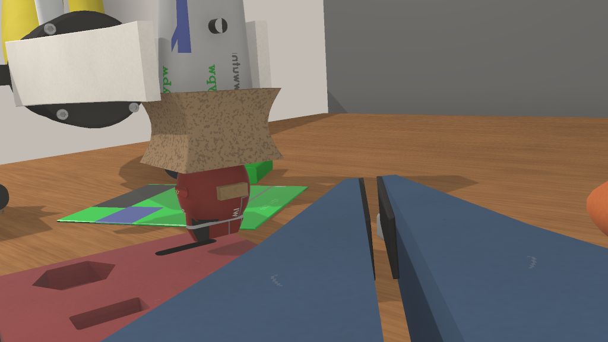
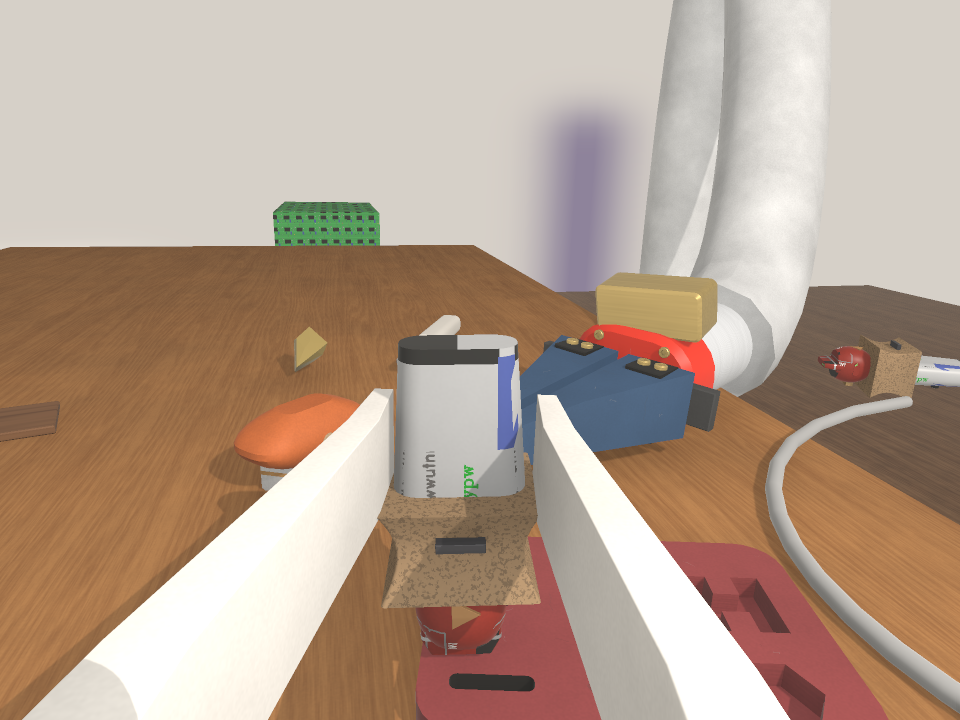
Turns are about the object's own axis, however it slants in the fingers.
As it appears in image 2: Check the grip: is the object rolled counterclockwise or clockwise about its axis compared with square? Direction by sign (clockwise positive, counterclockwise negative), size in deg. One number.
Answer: -4
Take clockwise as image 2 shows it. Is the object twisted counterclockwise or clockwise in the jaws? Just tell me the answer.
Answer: counterclockwise
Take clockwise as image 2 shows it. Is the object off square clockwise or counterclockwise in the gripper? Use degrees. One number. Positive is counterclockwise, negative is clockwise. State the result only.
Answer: 4
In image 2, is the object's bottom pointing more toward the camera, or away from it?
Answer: away
